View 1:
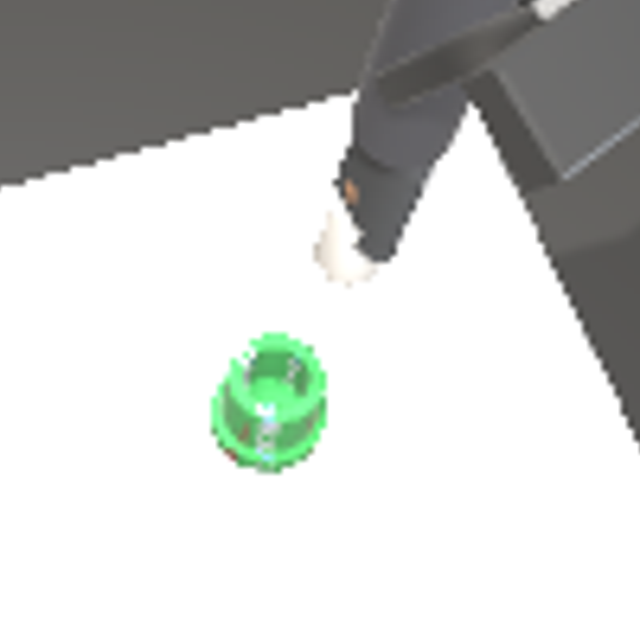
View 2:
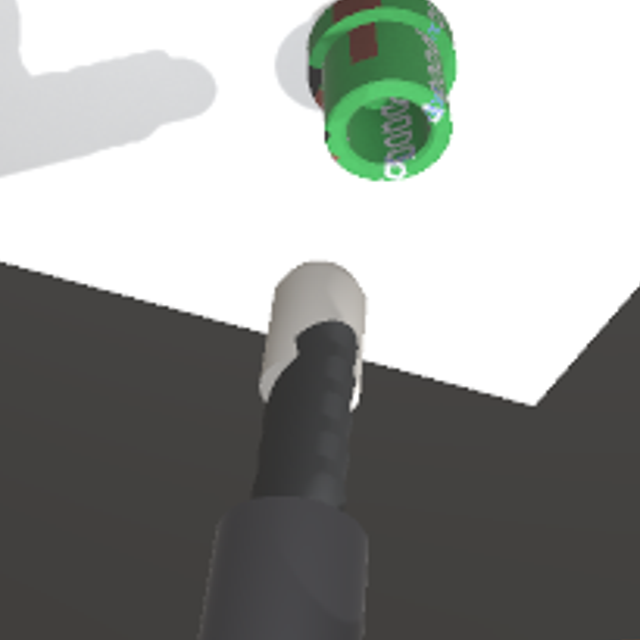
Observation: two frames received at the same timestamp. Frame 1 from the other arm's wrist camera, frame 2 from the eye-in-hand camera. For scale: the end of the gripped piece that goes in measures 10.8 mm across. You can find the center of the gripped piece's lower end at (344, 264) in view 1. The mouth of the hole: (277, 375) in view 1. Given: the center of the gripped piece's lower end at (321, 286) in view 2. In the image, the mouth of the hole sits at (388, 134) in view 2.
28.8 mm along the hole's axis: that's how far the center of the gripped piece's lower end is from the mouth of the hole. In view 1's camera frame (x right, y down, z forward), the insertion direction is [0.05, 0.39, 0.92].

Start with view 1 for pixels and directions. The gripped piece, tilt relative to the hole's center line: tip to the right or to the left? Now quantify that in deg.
left, 4 degrees
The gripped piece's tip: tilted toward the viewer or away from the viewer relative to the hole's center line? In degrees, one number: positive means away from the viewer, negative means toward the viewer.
-5
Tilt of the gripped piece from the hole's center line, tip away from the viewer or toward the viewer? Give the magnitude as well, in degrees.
toward, 5 degrees
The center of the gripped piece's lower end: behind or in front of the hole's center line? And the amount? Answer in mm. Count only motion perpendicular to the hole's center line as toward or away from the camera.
behind, 8 mm
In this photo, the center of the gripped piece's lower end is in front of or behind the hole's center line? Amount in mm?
behind, 8 mm
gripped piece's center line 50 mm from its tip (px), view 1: (431, 54)
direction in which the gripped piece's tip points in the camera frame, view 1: [-0.04, 0.45, 0.89]
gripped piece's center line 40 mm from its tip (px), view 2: (286, 585)
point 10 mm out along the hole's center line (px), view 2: (393, 183)
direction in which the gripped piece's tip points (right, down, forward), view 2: [0.11, -0.72, 0.69]
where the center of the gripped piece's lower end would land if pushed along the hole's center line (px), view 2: (315, 132)
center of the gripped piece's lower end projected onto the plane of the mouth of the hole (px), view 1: (320, 345)
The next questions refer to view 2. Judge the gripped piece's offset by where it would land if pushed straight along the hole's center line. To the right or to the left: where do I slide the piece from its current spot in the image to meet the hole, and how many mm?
To the right, 10 mm
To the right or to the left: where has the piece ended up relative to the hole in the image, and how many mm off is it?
To the left, 10 mm
